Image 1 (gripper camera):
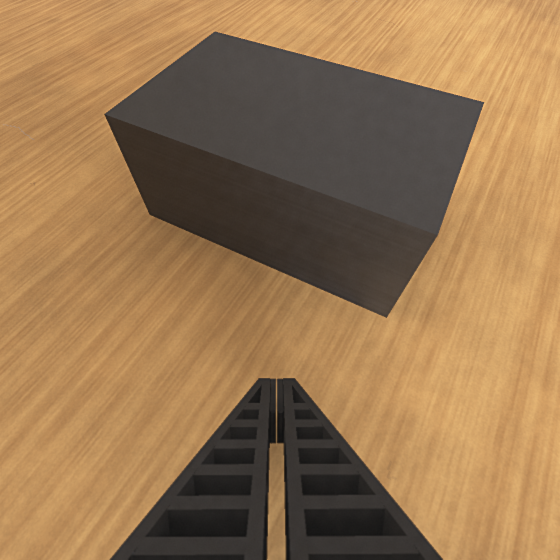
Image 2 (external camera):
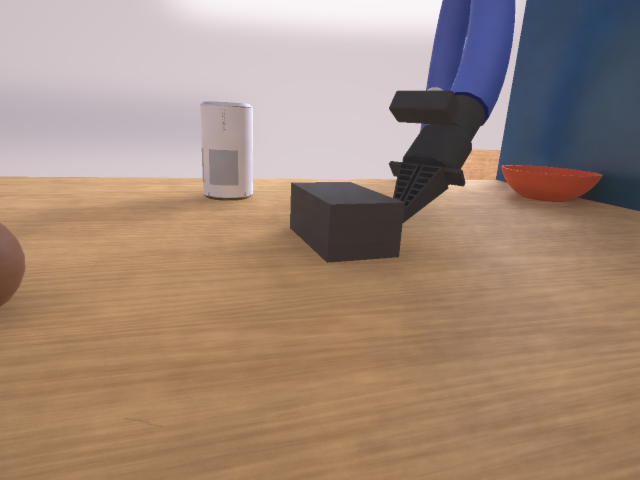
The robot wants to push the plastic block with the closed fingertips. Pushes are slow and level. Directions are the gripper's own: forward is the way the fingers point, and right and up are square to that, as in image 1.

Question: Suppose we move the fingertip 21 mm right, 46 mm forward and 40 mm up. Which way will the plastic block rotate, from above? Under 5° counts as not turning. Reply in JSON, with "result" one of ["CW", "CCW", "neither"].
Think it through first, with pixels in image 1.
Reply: The push goes from [276, 392] to [330, 233].
In image 1, it goes mostly up.
The center of mass is at [295, 165]. Projected to the push's height, it's at [293, 195].
The push's line passes right of the center of mass.
Pushing up, right of the center of mass, turns it counterclockwise.
Answer: {"result": "CCW"}
